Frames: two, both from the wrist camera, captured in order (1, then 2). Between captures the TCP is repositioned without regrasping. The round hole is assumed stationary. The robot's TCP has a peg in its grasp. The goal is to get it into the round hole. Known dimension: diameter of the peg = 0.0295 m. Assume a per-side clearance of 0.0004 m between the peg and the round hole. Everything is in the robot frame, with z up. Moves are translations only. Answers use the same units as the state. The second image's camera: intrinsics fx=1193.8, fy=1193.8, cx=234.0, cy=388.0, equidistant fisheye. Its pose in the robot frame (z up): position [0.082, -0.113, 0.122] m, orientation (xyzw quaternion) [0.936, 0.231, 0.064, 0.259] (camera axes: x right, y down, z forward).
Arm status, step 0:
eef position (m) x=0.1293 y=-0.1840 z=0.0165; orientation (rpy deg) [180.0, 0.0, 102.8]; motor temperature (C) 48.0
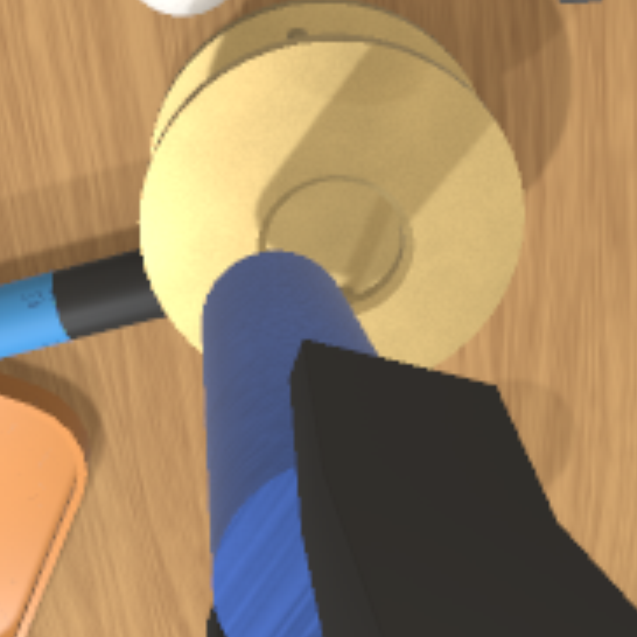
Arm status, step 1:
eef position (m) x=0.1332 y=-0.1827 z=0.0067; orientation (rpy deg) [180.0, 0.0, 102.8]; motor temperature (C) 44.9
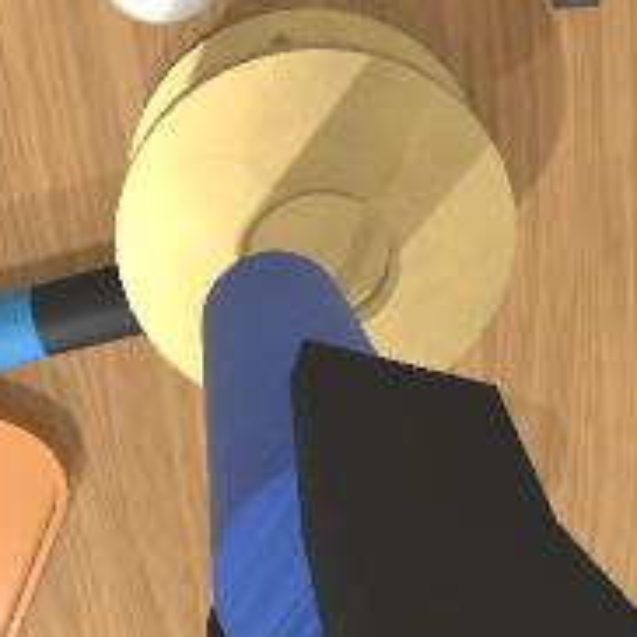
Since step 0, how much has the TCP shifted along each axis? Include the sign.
x=0.0039 y=0.0013 z=-0.0098
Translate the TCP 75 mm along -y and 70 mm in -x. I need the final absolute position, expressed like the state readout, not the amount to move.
x=0.0632 y=-0.2577 z=0.0067
